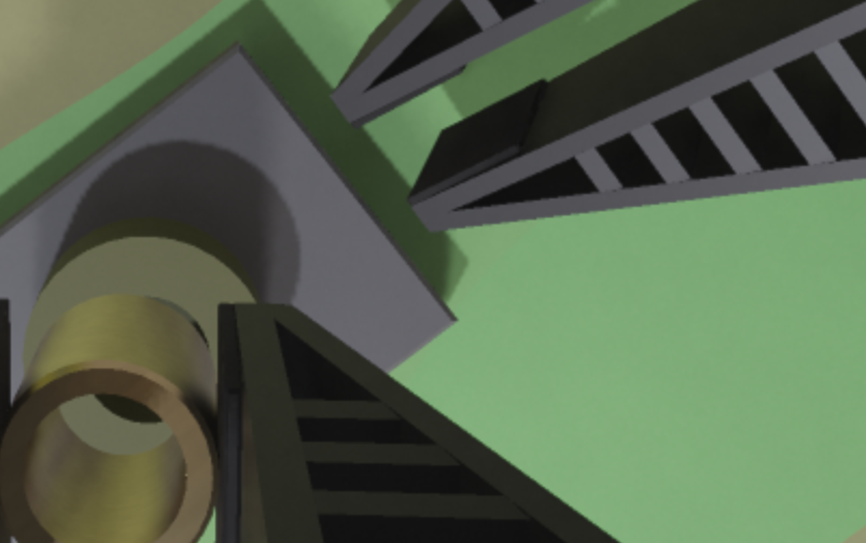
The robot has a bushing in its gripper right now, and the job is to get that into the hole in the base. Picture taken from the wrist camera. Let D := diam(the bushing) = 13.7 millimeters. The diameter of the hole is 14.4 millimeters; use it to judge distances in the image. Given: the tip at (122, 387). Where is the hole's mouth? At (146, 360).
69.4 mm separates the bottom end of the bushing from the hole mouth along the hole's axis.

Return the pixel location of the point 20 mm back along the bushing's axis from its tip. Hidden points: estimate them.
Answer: (107, 462)
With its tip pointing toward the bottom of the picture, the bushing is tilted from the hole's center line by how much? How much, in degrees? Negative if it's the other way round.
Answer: 1
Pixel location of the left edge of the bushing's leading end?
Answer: (29, 385)
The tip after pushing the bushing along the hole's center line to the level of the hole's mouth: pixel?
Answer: (143, 236)
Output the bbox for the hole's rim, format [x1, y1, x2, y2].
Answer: [82, 296, 210, 423]
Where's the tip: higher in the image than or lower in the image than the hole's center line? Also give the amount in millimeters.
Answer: higher, 14 mm
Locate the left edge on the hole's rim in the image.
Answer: (82, 358)
